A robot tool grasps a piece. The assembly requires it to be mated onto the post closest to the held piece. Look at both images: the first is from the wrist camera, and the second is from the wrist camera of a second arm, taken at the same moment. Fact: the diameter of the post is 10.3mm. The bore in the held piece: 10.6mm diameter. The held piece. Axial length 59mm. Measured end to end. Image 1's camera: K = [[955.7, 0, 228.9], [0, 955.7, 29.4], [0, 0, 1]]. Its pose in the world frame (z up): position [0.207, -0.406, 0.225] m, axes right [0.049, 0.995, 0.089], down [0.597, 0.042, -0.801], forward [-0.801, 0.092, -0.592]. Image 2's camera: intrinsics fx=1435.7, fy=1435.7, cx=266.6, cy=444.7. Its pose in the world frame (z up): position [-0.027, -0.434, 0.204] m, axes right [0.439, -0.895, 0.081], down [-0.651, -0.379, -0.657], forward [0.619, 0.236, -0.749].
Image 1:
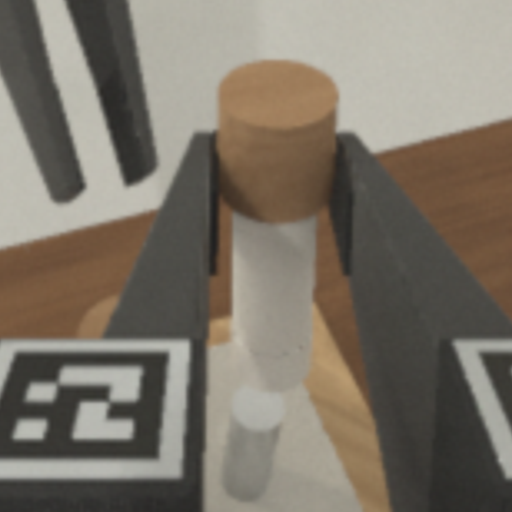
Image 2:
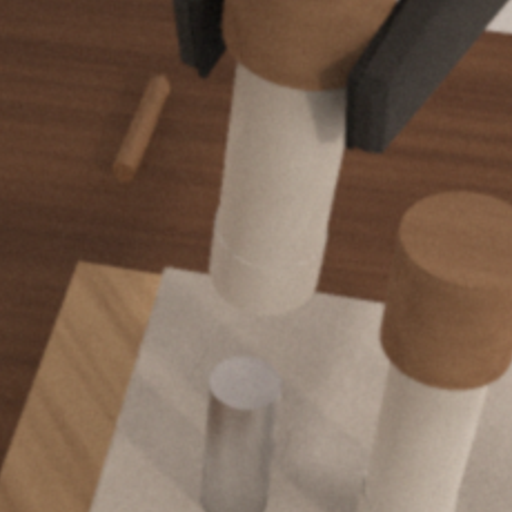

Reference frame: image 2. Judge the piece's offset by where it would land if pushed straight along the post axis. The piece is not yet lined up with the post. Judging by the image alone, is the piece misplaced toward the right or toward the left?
Toward the right
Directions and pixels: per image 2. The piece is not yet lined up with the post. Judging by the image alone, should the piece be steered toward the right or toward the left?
Toward the left
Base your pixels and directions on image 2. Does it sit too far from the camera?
Yes.
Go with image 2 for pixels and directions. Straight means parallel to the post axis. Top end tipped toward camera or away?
toward
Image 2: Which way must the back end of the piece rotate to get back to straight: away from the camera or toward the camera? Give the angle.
Away from the camera, 8°
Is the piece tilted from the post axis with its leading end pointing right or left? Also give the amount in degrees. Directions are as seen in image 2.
2° left
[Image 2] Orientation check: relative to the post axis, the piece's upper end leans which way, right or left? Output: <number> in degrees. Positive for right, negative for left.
2
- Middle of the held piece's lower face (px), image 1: (271, 361)
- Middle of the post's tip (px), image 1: (258, 406)
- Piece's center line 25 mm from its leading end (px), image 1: (273, 258)
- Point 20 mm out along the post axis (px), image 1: (270, 343)
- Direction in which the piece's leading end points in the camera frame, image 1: [0.00, 0.86, 0.51]
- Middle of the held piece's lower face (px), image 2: (263, 274)
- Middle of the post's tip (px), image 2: (245, 382)
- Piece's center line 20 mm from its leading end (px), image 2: (281, 167)
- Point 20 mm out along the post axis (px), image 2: (256, 277)
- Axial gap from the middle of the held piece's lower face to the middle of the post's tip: 18.5 mm
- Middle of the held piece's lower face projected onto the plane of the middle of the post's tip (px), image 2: (253, 371)
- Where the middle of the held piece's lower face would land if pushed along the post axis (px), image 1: (260, 418)
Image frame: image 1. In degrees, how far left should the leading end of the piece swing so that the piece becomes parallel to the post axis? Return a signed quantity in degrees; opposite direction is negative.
6
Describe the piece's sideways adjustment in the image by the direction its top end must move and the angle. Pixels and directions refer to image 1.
Right, 6°
